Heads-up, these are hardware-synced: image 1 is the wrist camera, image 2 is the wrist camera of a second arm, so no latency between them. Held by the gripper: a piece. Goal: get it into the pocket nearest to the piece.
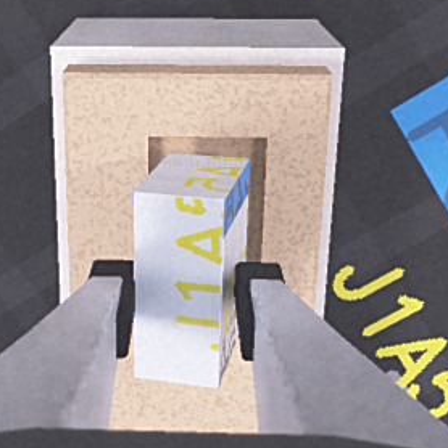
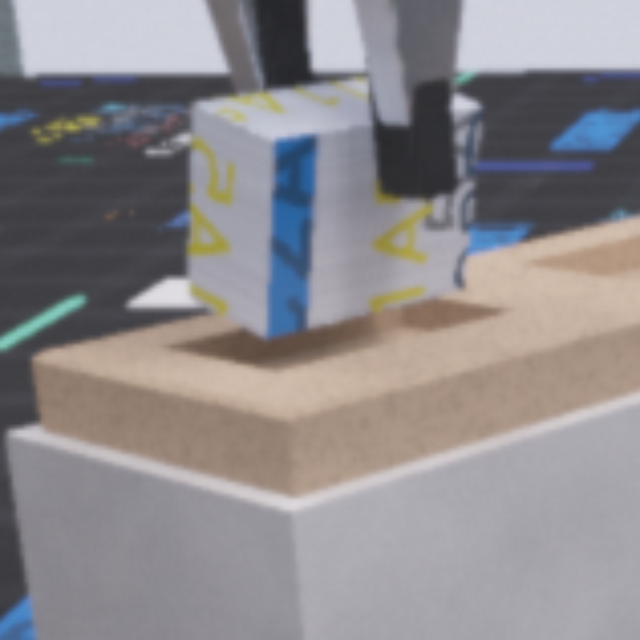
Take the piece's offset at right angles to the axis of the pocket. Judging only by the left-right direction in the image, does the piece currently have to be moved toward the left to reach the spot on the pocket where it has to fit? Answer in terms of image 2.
No
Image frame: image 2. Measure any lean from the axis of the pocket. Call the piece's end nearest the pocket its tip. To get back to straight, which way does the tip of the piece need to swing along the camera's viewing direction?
Toward the camera
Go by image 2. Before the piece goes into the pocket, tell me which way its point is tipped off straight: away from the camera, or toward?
Away
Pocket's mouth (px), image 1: x=205, y=239
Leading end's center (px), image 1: x=207, y=242
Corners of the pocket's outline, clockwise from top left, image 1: x=148, y=136, x=267, y=137, x=257, y=335, x=148, y=333
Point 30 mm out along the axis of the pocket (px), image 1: x=207, y=305
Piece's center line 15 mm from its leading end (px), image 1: x=189, y=272
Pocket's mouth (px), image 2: x=342, y=328
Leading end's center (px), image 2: x=330, y=294
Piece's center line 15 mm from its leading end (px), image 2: x=337, y=178
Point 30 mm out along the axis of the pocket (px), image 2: x=321, y=84
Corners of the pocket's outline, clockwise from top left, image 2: x=161, y=347, x=400, y=291, x=514, y=310, x=275, y=372
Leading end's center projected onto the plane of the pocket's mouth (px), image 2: x=333, y=330
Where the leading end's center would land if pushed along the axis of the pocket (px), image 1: x=206, y=233
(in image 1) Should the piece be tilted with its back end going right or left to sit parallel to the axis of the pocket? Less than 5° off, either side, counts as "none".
Right
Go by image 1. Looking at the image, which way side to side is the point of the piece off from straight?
Right
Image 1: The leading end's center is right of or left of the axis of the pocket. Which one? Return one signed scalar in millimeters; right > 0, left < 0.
0
